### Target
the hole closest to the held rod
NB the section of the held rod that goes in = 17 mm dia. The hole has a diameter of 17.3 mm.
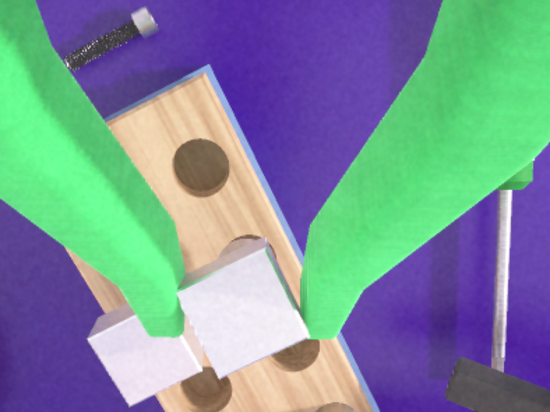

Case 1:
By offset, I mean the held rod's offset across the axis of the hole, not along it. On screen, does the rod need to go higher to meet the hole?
No
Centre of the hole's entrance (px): (249, 262)
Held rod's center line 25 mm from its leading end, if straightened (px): (251, 291)

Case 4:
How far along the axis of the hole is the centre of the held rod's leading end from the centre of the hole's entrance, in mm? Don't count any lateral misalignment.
Can't tell exactly from nearly end-on: about 0 to 15 mm. A side view would settle it.

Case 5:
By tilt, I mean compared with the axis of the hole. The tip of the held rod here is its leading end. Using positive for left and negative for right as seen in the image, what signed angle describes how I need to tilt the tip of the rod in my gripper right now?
3.9°
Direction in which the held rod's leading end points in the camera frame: [-0.03, -0.21, 0.98]

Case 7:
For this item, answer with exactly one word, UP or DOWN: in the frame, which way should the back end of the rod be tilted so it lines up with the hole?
DOWN

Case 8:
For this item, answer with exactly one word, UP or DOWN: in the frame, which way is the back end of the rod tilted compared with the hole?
UP
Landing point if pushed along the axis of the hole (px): (243, 258)
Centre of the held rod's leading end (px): (245, 267)
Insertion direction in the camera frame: [-0.09, -0.27, 0.96]
